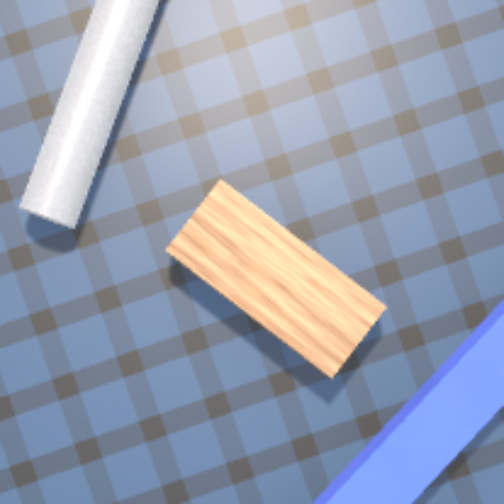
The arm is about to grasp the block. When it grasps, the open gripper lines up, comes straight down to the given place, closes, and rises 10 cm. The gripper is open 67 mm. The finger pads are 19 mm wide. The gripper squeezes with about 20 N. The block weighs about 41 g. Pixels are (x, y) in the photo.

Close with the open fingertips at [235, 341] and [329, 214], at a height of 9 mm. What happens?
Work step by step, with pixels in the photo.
Way in: clear.
The fingers overlap it by 13 mm from their tips.
Width at the pads: 36 mm
Once gripped, the pads press on it head-on.
Weight: about 41 g
Center of mass: [275, 280], 2 mm horizontally from the middle of where it's gripped
The pads can hold that.
Answer: It's held firmly, and lifts cleanly.
